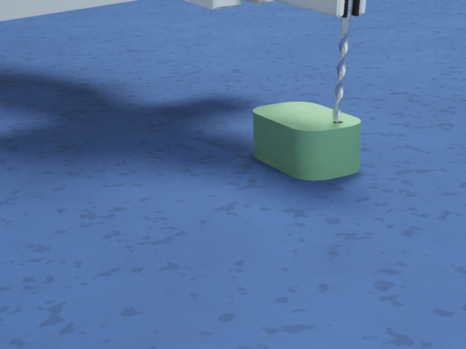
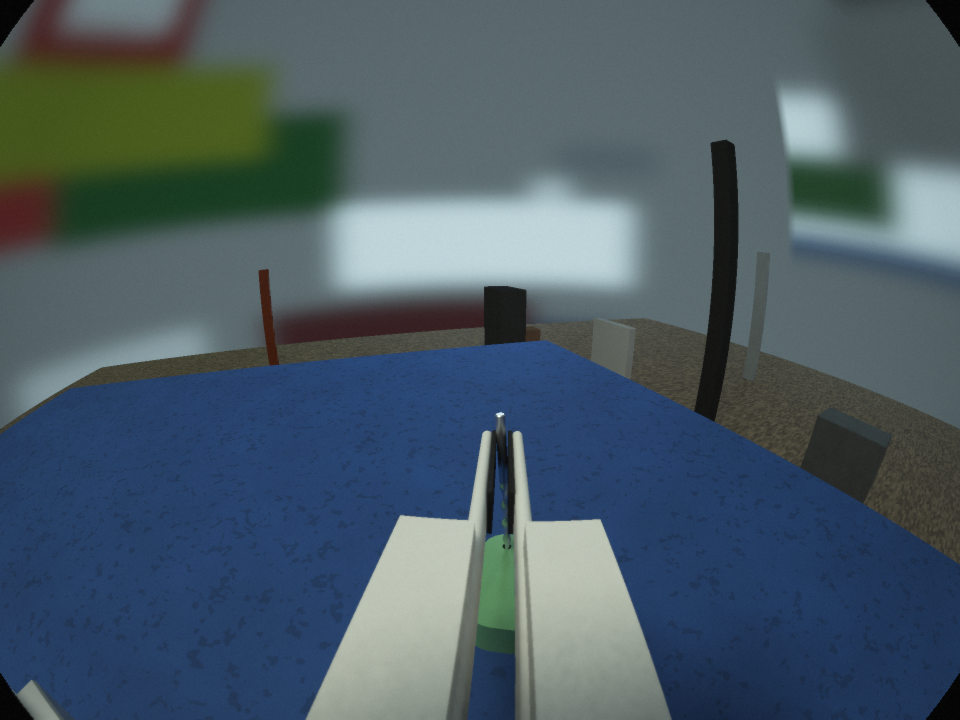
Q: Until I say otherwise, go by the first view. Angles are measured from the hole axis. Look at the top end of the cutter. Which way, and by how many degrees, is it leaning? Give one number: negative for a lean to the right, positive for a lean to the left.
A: -5°

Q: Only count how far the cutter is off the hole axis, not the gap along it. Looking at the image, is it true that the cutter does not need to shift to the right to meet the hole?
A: No

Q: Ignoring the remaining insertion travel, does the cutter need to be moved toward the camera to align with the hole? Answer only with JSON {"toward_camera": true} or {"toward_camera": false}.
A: {"toward_camera": true}

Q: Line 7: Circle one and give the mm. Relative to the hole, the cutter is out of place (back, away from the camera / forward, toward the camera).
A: Back, away from the camera, 1 mm

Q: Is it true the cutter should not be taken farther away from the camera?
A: Yes
